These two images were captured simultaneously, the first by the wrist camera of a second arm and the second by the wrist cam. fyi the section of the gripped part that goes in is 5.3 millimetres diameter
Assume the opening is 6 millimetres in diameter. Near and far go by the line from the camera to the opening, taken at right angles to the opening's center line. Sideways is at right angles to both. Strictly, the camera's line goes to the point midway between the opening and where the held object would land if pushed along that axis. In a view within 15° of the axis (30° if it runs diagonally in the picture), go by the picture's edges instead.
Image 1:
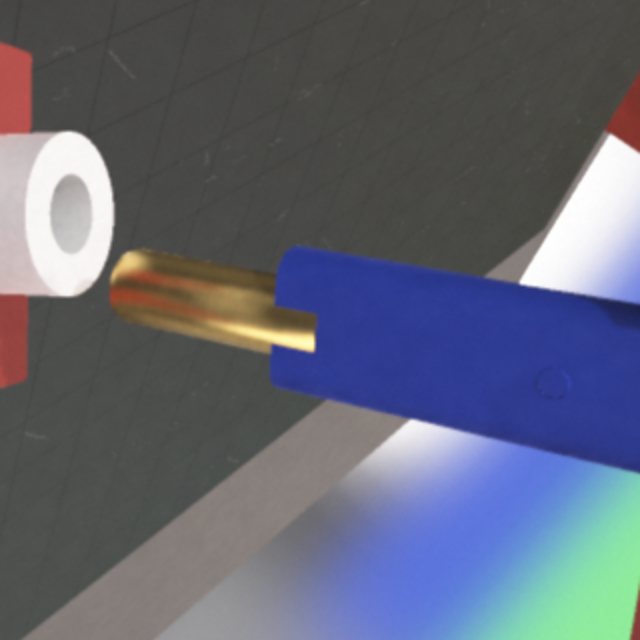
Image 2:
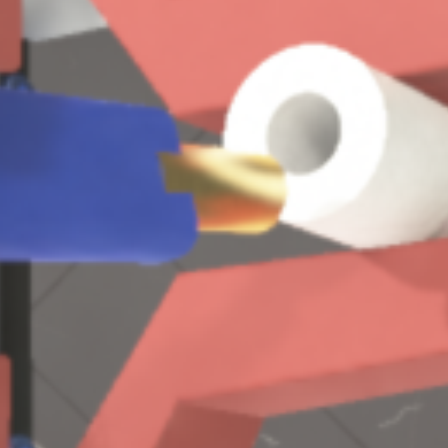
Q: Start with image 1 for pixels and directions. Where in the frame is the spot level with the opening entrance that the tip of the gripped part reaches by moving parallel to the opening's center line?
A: (65, 281)

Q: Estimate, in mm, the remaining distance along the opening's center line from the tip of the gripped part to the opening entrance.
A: 5.2 mm

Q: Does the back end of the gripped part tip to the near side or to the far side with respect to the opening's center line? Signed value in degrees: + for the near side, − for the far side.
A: +1

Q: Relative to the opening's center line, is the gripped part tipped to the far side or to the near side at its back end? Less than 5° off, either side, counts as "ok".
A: ok

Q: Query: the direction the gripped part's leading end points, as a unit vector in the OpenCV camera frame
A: [-0.84, -0.14, 0.52]

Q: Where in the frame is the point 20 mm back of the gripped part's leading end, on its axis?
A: (396, 338)

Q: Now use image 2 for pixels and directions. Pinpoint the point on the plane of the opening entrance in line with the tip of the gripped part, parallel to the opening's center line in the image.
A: (295, 206)

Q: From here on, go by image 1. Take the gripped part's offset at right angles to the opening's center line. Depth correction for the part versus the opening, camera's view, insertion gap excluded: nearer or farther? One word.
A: farther

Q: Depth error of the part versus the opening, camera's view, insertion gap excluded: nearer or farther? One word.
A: nearer

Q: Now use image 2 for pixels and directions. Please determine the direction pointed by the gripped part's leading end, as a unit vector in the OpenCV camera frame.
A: [0.54, 0.01, 0.84]

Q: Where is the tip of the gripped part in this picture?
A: (258, 192)

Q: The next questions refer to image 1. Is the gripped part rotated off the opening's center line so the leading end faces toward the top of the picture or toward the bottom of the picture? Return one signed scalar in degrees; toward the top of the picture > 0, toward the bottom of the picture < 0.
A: +8

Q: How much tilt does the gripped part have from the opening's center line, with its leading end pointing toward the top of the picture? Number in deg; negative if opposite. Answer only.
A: +8

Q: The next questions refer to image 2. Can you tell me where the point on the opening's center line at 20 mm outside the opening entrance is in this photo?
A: (148, 65)

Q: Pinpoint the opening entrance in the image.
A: (303, 133)

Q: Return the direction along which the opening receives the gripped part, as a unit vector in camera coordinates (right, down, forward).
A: [0.52, 0.15, 0.84]

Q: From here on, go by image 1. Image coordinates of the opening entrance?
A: (71, 214)

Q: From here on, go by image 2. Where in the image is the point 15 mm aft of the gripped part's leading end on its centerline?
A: (133, 183)

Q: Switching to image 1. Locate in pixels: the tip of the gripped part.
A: (127, 283)

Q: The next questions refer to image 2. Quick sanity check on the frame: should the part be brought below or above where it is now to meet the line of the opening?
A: Above

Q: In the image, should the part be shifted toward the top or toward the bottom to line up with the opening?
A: Toward the top
